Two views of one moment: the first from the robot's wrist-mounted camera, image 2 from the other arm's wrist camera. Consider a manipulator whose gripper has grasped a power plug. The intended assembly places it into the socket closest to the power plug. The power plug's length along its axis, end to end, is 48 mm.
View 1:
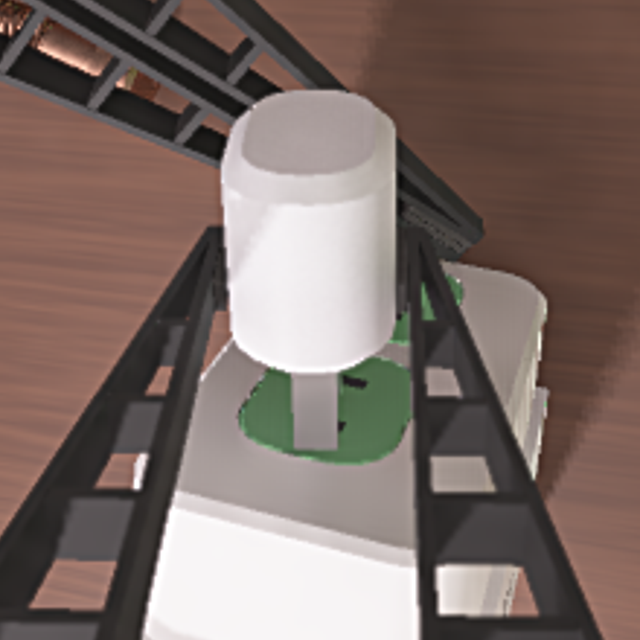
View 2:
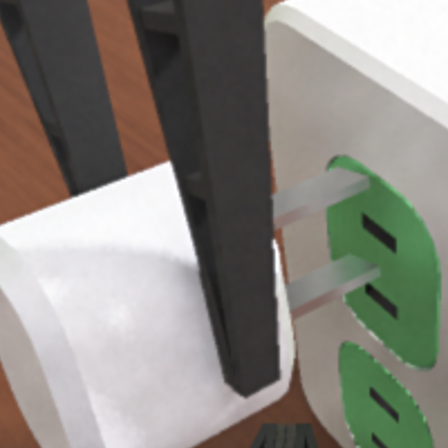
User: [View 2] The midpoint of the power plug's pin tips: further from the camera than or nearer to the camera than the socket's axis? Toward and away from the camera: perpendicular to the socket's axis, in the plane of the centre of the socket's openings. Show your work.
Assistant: View 2: tip at (361, 221), socket at (380, 267)
View 1: tip at (318, 419), socket at (332, 400)
Let g be the gap along the axis, d the offset away from view 2's camera, and s the offset downward in view 2
s ≈ -6.8 mm
In view 2 it looks -0.8 mm out along the axis: 0.89 g + 0.45 d + 0.01 s = -0.8
In view 1 it looks -1.8 mm across the axis (right is positive): 0.84 d - 0.54 s = -1.8
Solving: g = 2.5 mm, d = -6.5 mm
Answer: nearer
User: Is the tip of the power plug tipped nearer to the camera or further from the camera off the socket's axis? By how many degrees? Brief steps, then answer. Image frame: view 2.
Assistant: If it were straight, the power plug would be seen about 63° from end-on
It's seen about 56° from end-on
Its back end leans 63 - 56 = 7° nearer to the camera, so its tip points further from the camera
Answer: further, 7°
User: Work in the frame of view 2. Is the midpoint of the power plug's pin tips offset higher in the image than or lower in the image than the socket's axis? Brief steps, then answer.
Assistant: Tip at (361, 221), socket at (380, 267)
Gap along the axis ≈ 2.5 mm
Pushed straight in, it lands at (376, 213)
Its miss has a component of 49.5 px toward the top of the picture
Scale that way ≈ 7.28 px/mm
Offset = 49.5 / 7.28 = 6.8 mm
Answer: higher
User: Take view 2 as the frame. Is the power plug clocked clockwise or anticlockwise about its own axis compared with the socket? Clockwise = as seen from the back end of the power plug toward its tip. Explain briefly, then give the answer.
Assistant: Across its tip, its midline runs from (355, 170) to (367, 268)
Matched to the socket, that would run from (364, 175) to (358, 263)
So it's rolled about 15° anticlockwise
Answer: anticlockwise
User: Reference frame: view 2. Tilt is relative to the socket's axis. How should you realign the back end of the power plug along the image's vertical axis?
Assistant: Tilt it down
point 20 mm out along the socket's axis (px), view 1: (341, 288)
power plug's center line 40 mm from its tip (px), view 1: (312, 185)
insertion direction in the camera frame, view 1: [-0.07, 0.93, 0.35]
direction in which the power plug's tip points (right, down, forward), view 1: [0.01, 0.90, 0.44]
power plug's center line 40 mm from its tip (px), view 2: (93, 346)
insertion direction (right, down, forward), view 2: [0.81, -0.47, 0.34]
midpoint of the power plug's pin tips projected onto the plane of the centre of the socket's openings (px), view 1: (317, 433)
